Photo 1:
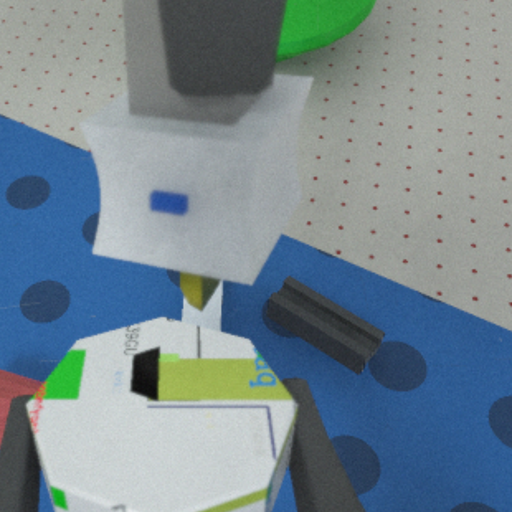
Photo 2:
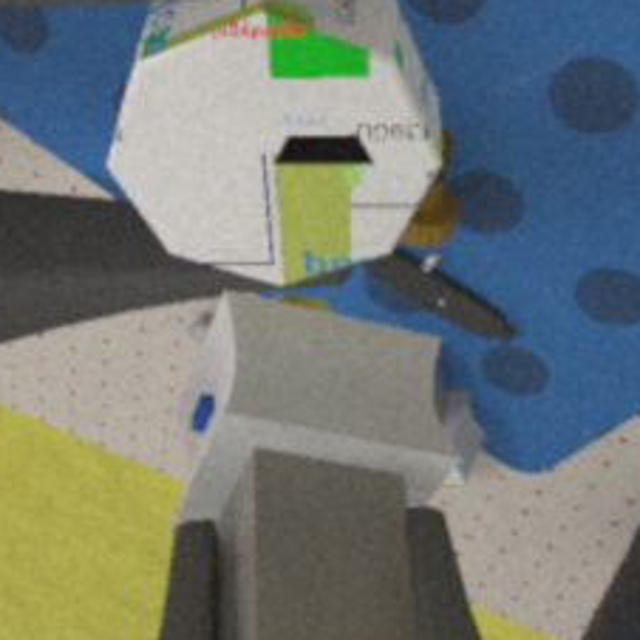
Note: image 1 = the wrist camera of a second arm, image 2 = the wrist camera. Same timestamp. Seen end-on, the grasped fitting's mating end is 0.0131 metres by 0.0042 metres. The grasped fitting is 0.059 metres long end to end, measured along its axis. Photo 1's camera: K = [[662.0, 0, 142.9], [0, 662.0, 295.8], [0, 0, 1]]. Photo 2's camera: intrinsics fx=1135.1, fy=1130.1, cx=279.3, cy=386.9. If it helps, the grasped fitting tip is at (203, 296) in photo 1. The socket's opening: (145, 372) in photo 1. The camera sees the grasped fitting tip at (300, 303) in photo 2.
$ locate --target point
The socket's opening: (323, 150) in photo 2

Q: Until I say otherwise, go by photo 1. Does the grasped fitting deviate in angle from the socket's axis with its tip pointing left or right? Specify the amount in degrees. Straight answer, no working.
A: 0°

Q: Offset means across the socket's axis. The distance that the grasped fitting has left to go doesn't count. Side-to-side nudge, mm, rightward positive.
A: -10.4 mm

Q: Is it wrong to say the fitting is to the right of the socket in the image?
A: No

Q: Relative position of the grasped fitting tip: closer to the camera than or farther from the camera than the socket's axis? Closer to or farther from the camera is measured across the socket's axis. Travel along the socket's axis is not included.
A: Closer

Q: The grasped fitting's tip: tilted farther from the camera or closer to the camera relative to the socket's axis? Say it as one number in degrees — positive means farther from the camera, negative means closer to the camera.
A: -5

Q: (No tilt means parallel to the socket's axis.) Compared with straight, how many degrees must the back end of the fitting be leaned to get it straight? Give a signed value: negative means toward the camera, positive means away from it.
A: -5°

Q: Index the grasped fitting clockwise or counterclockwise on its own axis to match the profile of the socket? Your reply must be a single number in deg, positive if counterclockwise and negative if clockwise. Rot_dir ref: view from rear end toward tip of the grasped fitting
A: 22

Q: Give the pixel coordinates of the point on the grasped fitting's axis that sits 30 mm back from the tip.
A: (204, 115)

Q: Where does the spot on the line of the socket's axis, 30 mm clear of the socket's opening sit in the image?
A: (136, 237)

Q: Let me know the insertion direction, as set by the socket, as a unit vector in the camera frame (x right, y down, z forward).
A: [0.05, 0.78, 0.62]

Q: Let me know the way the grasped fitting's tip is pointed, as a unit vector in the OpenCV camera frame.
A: [0.04, 0.83, 0.56]

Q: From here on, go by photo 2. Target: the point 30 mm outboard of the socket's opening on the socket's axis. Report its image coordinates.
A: (315, 298)

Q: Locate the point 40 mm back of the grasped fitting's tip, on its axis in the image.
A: (312, 551)

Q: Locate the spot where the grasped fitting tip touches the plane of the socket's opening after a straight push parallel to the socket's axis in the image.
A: (306, 207)

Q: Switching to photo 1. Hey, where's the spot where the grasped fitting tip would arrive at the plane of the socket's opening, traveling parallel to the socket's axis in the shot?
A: (202, 383)

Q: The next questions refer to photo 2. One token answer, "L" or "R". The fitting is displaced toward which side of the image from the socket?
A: L

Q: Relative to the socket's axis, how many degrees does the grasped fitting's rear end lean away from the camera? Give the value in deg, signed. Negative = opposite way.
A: 0

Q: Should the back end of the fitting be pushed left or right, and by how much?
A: Left, 5°

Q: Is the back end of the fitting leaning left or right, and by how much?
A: Right, 5°
